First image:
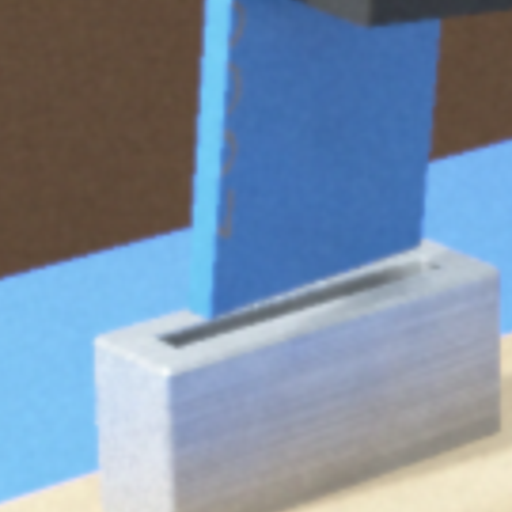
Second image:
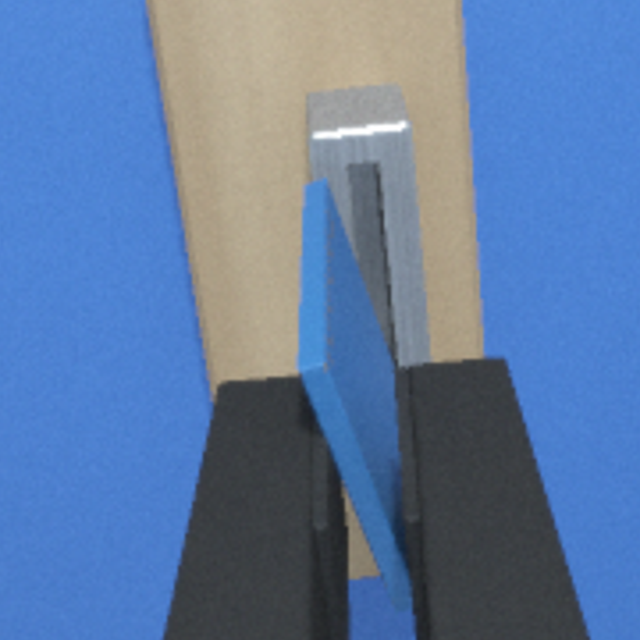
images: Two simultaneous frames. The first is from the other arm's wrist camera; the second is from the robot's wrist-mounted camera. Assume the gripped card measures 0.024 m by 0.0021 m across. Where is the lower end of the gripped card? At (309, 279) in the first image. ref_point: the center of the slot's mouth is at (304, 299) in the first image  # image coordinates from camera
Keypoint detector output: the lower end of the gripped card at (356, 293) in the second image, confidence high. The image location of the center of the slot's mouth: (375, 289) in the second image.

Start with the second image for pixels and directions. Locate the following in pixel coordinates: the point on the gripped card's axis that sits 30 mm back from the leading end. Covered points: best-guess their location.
(362, 480)
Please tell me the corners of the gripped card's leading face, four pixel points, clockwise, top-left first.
(303, 184), (326, 177), (404, 393), (383, 399)
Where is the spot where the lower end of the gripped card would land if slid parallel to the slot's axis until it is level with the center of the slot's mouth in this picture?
(355, 283)
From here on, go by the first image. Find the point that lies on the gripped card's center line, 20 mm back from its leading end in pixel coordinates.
(329, 19)
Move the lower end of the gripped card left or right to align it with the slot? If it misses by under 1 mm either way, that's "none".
none
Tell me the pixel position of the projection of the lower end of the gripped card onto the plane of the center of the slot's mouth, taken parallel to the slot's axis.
(310, 309)
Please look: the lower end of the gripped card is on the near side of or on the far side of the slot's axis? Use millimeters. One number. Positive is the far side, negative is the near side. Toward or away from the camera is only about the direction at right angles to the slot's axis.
-2
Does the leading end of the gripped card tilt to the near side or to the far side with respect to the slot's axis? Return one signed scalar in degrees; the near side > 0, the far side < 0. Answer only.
+1
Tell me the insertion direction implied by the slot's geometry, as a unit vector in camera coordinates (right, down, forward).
[-0.01, 0.97, 0.26]
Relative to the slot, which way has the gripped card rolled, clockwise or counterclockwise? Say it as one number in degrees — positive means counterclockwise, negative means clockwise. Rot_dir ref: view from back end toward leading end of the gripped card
+12
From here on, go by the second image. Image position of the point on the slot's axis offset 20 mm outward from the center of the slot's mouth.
(390, 384)
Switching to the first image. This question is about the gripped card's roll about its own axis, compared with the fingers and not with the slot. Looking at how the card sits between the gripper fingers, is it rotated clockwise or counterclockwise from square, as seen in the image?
Counterclockwise
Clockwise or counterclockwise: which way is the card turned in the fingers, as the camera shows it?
counterclockwise
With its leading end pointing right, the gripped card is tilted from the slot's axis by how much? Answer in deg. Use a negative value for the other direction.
-5
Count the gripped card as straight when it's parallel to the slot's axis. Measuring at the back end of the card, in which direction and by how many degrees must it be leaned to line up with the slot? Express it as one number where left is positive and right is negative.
+5°
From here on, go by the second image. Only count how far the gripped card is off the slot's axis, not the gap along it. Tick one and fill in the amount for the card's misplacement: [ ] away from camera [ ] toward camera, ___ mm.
Toward camera, 1 mm
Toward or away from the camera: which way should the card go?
Away from the camera
